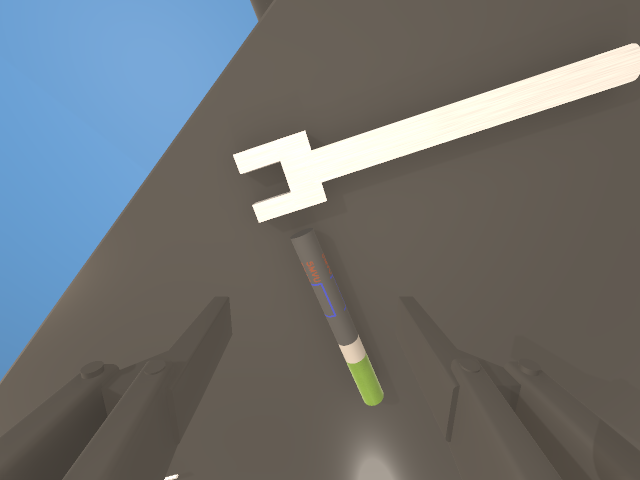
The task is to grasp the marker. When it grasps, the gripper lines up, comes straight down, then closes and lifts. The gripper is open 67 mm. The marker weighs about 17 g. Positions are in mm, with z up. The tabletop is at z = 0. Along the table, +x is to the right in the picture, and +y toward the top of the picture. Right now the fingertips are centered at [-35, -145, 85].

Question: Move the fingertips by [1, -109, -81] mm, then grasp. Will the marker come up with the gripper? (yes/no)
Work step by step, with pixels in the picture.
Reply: Open fingertips: [272, 387] and [359, 387]
Their height above the table: 4 mm
Way in: a finger hits the marker at [368, 389].
Answer: no

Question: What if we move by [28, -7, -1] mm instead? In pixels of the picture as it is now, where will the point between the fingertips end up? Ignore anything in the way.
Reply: [381, 329]

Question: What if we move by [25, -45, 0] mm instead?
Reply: [369, 406]

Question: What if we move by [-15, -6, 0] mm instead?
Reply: [277, 329]

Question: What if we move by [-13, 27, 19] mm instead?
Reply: [273, 272]
